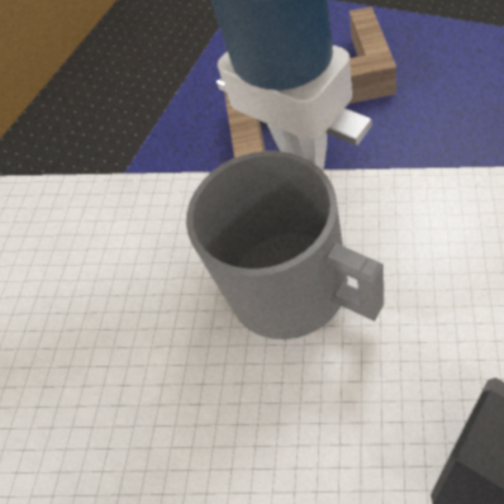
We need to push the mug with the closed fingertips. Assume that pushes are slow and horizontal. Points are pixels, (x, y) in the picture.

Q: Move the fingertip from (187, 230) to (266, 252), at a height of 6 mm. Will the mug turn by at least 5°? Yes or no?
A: Yes

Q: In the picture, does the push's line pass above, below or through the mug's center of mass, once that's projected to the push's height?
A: Above it

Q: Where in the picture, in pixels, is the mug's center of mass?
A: (287, 259)

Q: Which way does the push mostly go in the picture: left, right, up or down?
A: right
